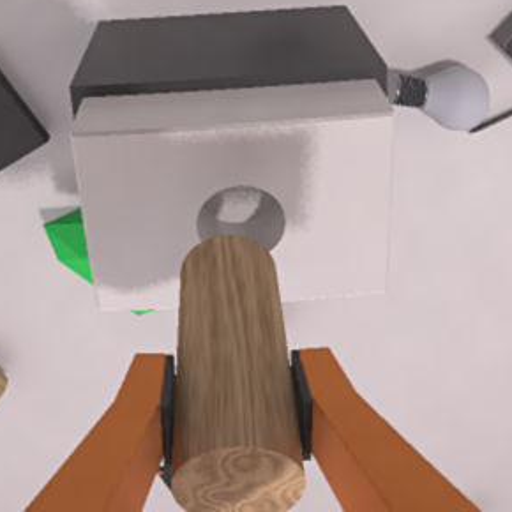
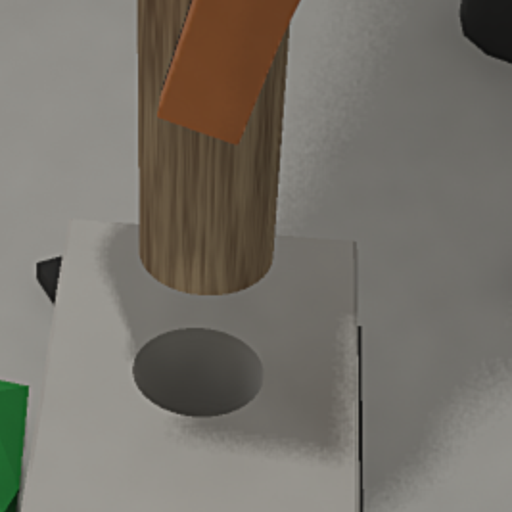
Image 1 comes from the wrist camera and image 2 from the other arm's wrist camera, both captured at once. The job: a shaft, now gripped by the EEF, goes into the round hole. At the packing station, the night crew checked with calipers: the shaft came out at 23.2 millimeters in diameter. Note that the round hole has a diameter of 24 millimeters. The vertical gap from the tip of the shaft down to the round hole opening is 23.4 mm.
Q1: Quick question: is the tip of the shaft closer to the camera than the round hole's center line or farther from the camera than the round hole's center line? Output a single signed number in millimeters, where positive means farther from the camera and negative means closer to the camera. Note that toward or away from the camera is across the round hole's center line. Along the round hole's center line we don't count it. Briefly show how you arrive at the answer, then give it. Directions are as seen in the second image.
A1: The second image: tip at (206, 252), round hole at (198, 371)
The first image: tip at (228, 274), round hole at (241, 224)
Let g be the gap along the axis, d the offset away from the second image's camera, and s the offset to the right in the second image
s ≈ 0.4 mm
In the second image it looks 20.2 mm out along the axis: 0.75 g + 0.66 d = 20.2
In the first image it looks -4.1 mm across the axis (right is positive): -1.0 d + 0.01 s = -4.1
Solving: g = 23.3 mm, d = 4.1 mm
=> 4.1
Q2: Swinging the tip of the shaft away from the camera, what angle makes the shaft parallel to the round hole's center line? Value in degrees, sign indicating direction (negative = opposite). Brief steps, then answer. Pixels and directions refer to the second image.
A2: Tip at (206, 252)
20 mm back along its center line: (209, 150)
If it were straight, that would be at (211, 151)
The difference has a component of 0.4 px farther from the camera
At about 3.66 px/mm, that's 0.4 / 3.66 = 0.1 mm
Its rear end leans asin(0.1 / 20) = 0° that way
=> 0
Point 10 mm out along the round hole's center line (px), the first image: (242, 244)
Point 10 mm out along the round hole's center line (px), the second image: (200, 328)
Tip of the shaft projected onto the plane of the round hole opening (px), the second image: (201, 356)
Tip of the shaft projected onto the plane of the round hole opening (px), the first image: (225, 224)
